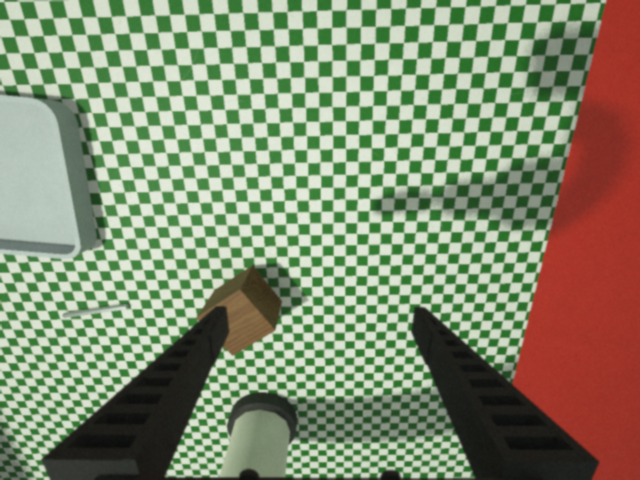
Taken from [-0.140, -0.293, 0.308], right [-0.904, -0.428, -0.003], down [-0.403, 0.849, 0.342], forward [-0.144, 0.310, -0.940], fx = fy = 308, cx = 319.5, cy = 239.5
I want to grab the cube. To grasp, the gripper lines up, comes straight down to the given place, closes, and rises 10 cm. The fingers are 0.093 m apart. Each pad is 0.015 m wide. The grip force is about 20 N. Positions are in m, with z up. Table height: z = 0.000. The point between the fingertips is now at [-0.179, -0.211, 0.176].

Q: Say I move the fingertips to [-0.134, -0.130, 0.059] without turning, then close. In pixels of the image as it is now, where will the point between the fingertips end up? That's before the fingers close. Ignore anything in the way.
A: [238, 295]

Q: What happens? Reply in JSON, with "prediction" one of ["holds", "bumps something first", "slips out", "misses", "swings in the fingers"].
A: {"prediction": "misses"}

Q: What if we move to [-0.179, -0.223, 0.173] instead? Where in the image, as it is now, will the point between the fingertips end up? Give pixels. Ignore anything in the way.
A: [330, 298]

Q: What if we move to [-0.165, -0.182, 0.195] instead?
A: [265, 380]
